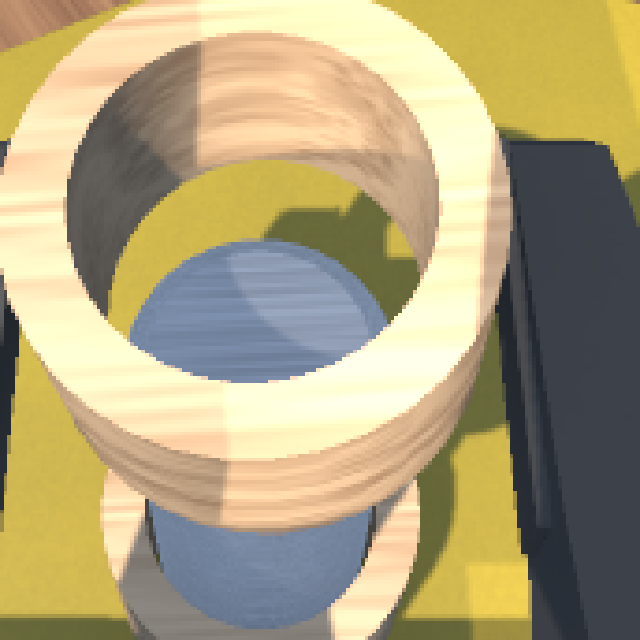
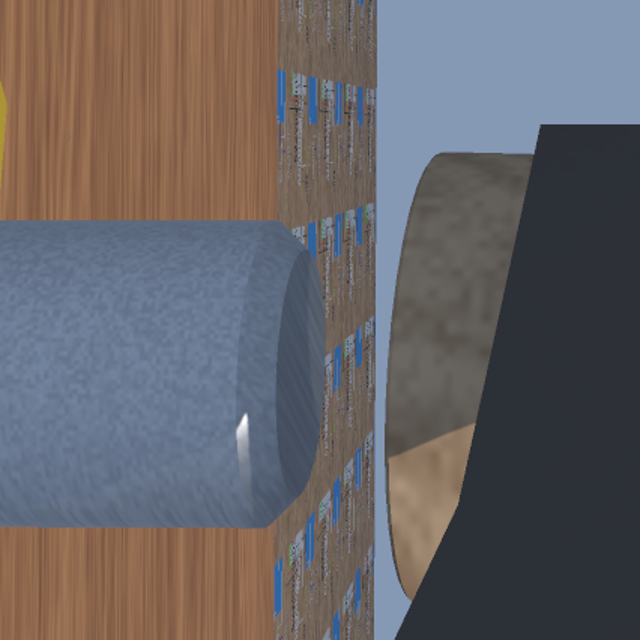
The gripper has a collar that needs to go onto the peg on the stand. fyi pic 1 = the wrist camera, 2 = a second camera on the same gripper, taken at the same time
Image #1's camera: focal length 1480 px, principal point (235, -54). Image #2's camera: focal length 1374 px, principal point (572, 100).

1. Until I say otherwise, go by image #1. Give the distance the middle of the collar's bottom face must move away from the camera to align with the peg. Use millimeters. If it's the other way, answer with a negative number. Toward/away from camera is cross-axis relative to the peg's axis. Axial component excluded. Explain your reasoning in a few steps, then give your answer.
Image #1: leading end at (266, 305), peg at (260, 355)
Image #2: leading end at (432, 371), peg at (302, 371)
Let g be the gap along the axis, d the offset away from image #1's camera, and s the offset to the right in image #1
s ≈ 0.4 mm
In image #1 it looks 3.4 mm out along the axis: 0.36 g + 0.93 d = 3.4
In image #2 it looks 8.8 mm out along the axis: 0.98 g + 0.09 d + 0.18 s = 8.8
Solving: g = 8.9 mm, d = 0.2 mm
So: -0.2
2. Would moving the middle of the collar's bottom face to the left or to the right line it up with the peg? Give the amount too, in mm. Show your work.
Leading end at (266, 305), peg at (260, 355)
Gap along the axis ≈ 8.9 mm
Pushed straight on, it lands at (265, 352)
Its miss has a component of 4.9 px to the right
Scale that way ≈ 13.4 px/mm
Offset = 4.9 / 13.4 = 0.4 mm
So: Left, 0.4 mm
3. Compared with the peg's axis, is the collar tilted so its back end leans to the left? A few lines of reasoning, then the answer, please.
Leading end at (266, 305)
10 mm back along its center line: (259, 252)
If it were straight, that would be at (266, 243)
The difference has a component of 7.4 px to the left
At about 15.55 px/mm, that's 7.4 / 15.55 = 0.5 mm
Its back end leans asin(0.5 / 10) = 3° that way, so its leading end points to the right
So: Yes
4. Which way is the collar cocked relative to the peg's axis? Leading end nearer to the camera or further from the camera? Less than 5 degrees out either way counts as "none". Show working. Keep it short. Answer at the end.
Leading end at (266, 305)
10 mm back along its center line: (259, 252)
If it were straight, that would be at (266, 243)
The difference has a component of 8.9 px nearer to the camera
At about 14.4 px/mm, that's 8.9 / 14.4 = 0.6 mm
Its back end leans asin(0.6 / 10) = 3° that way, so its leading end points further from the camera
So: none
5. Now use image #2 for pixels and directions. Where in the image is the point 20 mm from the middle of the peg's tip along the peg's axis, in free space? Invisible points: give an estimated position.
(593, 372)
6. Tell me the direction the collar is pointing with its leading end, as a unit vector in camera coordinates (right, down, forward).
[-1.00, -0.02, 0.08]
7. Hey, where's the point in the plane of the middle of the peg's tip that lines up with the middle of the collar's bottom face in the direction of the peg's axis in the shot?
(304, 370)
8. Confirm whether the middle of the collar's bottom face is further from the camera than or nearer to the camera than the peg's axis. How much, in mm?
Further, 0.4 mm
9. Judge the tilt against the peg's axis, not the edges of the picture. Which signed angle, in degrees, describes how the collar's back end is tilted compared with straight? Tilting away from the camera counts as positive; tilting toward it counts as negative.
-4°
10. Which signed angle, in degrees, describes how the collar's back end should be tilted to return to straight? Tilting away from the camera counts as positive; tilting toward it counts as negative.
+4°
